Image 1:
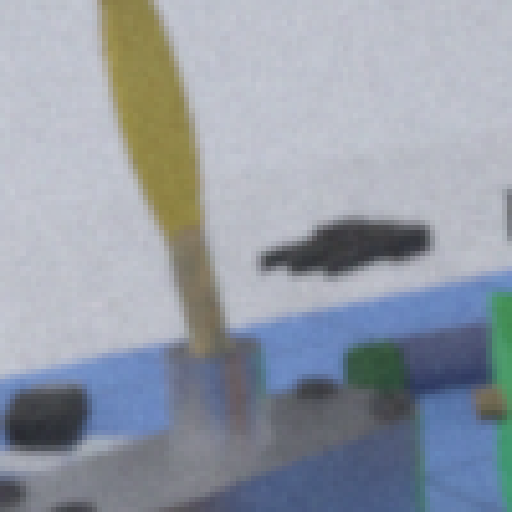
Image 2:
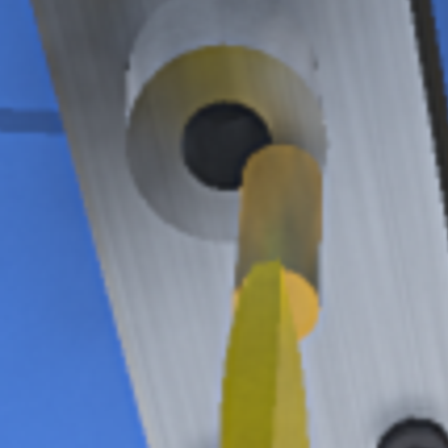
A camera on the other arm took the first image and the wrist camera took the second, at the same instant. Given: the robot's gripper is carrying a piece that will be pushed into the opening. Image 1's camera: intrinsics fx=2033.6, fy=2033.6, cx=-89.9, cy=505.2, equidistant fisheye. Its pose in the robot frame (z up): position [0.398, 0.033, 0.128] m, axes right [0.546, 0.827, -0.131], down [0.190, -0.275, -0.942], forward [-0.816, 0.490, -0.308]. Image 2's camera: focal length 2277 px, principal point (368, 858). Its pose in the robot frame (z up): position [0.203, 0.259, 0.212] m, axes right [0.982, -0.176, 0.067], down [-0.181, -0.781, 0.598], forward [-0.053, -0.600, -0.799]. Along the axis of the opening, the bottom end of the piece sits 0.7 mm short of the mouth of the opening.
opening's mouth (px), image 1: (212, 347)
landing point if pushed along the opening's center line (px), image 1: (213, 355)
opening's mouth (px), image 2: (226, 146)
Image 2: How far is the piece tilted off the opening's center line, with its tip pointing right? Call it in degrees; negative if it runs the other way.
4
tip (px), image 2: (282, 179)
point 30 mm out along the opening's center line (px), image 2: (236, 325)
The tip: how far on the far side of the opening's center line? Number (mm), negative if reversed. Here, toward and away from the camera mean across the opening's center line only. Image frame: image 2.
2.3
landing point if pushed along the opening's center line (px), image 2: (282, 175)
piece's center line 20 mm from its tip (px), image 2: (274, 331)
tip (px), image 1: (212, 350)
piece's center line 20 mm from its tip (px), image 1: (177, 206)
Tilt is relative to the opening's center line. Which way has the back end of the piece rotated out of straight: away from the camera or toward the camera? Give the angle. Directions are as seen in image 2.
Away from the camera, 7°
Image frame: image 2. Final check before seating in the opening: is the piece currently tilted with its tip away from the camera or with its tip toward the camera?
It is tilted with its tip 7° toward the camera.
